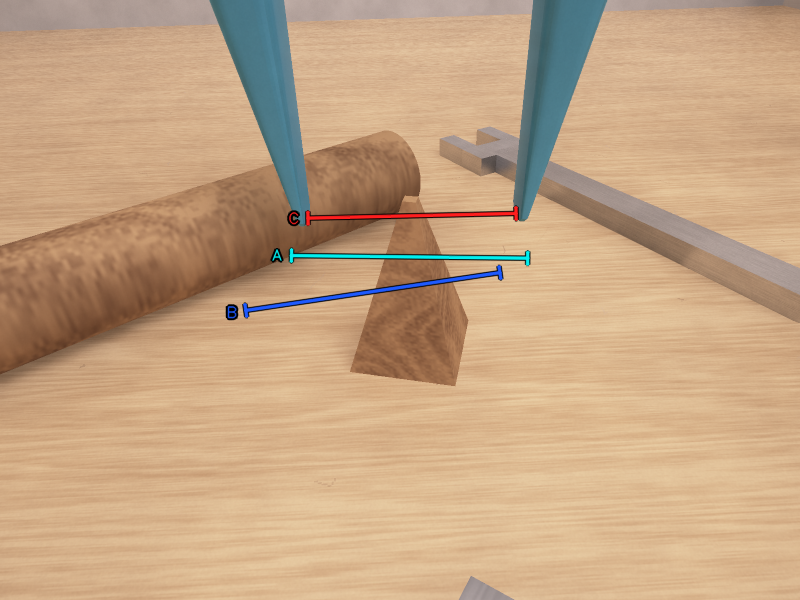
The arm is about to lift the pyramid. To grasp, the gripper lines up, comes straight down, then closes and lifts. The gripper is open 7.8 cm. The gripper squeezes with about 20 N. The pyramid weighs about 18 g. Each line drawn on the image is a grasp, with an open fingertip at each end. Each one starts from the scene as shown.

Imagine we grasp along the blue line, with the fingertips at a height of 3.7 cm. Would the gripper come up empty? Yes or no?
Yes

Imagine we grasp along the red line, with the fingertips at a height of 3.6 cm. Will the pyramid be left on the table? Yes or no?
Yes

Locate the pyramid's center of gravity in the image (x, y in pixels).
[411, 308]
